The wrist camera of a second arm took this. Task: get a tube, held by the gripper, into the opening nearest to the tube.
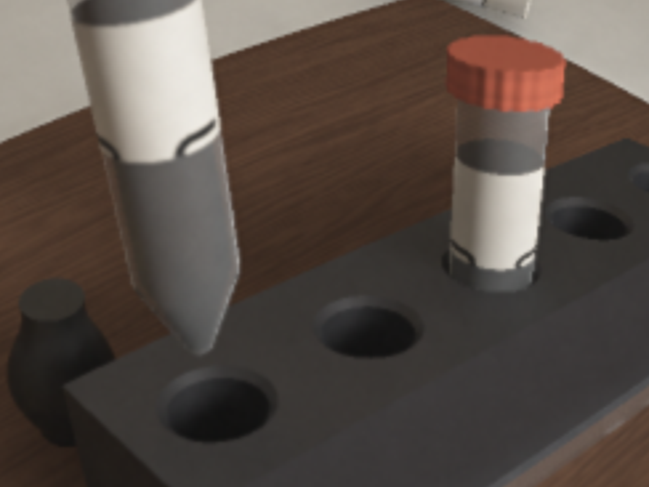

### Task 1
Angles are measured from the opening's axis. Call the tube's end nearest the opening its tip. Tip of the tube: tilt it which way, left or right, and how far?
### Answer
3° to the left
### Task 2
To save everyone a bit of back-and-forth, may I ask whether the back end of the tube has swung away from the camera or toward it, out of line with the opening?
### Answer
Toward
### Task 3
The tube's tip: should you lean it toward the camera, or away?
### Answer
toward
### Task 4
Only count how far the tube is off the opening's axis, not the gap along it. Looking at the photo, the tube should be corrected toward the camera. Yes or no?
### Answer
Yes
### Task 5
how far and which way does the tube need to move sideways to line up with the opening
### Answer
2.2 mm right
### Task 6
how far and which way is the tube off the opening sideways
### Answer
2.2 mm left
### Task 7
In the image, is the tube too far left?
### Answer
Yes
